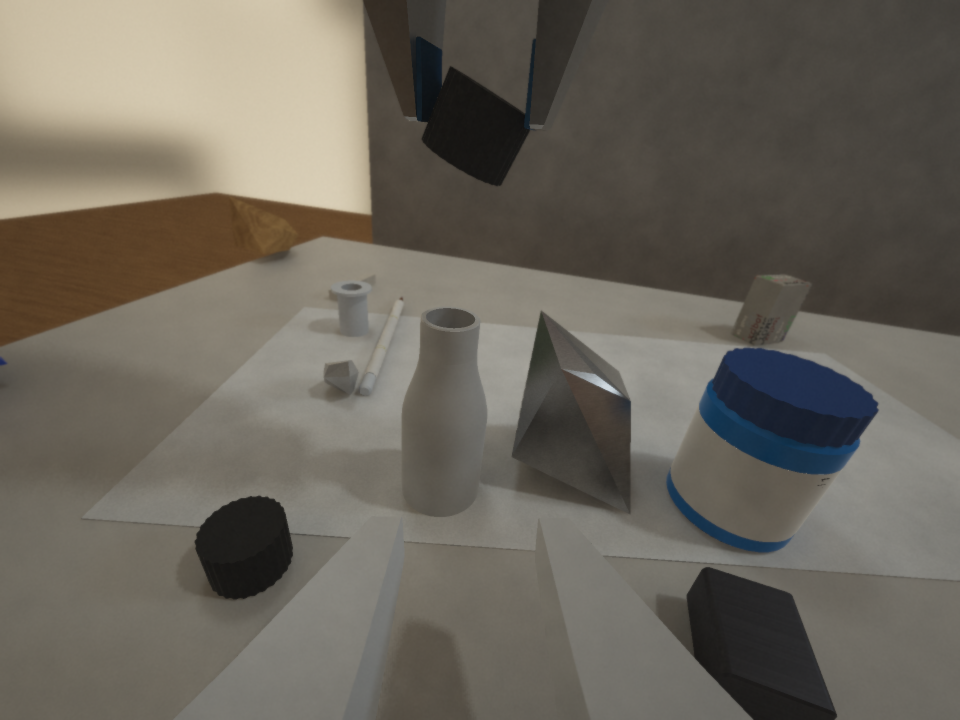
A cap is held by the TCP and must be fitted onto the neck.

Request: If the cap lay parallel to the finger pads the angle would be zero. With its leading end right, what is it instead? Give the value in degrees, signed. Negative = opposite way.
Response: -25.4

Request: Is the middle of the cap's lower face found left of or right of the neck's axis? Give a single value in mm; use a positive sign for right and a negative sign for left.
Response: 0.7

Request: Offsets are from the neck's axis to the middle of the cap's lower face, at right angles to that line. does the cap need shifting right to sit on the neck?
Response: no
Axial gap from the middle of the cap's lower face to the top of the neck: 46.8 mm
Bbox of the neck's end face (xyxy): [421, 306, 479, 330]
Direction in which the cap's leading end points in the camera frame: [-0.47, 0.71, 0.52]
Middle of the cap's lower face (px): (462, 161)
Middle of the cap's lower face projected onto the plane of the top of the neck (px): (453, 315)
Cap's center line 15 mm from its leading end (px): (488, 105)

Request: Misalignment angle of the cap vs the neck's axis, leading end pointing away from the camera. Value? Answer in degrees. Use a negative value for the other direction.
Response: 7.1

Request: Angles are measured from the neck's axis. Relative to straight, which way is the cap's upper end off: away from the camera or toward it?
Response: Its upper end is off toward the camera.

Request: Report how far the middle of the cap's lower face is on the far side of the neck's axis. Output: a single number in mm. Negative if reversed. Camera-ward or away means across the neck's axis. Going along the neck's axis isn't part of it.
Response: 2.1

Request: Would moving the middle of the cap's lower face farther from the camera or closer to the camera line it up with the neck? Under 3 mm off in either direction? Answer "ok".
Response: ok
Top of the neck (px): (450, 317)

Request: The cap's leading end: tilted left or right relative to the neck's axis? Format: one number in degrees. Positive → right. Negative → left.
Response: -22.6

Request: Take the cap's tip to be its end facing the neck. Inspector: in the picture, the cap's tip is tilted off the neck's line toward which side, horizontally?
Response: Left
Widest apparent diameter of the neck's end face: 58 px
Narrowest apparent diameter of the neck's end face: 23 px
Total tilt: 23.6 degrees
